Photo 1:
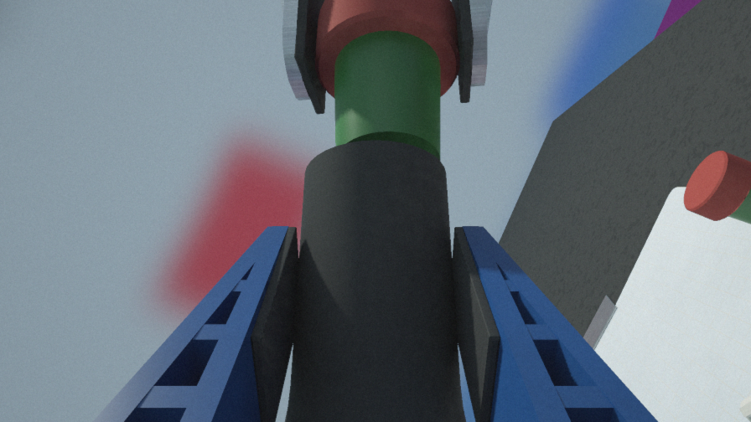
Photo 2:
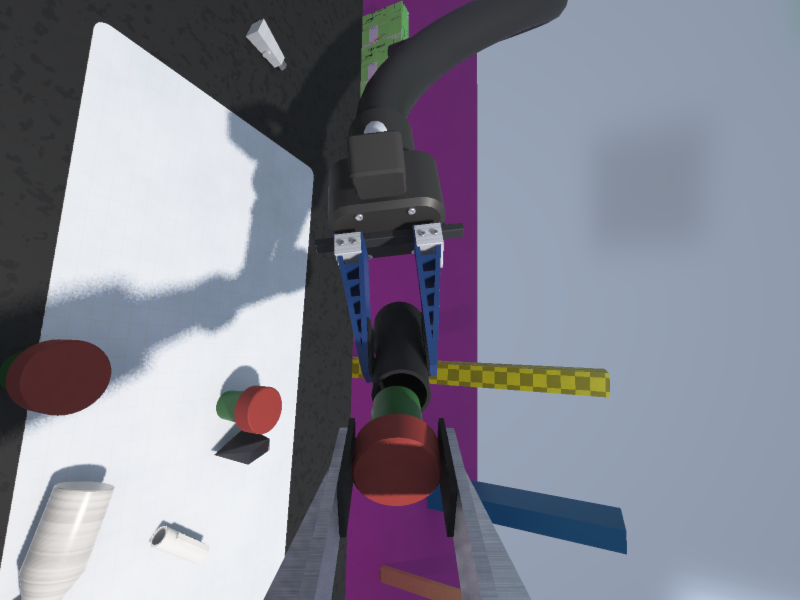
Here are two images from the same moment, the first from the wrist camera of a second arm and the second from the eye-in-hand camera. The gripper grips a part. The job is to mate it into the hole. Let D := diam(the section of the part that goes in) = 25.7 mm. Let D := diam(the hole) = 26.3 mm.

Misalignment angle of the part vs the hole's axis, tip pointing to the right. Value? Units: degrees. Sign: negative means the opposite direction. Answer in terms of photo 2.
0
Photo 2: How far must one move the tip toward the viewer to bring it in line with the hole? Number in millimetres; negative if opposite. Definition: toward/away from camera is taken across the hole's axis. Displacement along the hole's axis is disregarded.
2.2
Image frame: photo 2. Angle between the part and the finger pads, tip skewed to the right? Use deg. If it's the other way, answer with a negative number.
0
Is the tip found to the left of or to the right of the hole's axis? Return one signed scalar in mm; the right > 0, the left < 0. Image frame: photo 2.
-2.6
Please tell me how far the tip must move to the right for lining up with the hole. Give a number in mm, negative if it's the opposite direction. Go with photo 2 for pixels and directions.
2.6
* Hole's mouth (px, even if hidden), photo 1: [375, 179]
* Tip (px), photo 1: [388, 163]
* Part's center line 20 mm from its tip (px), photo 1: [387, 93]
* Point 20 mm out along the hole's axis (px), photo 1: [375, 103]
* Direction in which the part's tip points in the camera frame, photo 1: [-0.01, 0.88, -0.47]
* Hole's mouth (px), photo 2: [401, 395]
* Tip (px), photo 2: [396, 405]
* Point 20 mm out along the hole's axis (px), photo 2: [402, 420]
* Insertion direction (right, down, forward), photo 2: [-0.01, -0.34, 0.94]
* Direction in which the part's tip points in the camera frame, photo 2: [-0.01, -0.38, 0.92]
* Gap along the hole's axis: 5.2 mm
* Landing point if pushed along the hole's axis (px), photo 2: [396, 399]
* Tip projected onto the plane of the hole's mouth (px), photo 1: [388, 183]
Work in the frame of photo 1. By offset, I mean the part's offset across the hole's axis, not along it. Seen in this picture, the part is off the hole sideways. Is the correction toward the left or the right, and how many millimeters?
Toward the left, 2.8 mm
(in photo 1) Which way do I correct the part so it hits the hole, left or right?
left
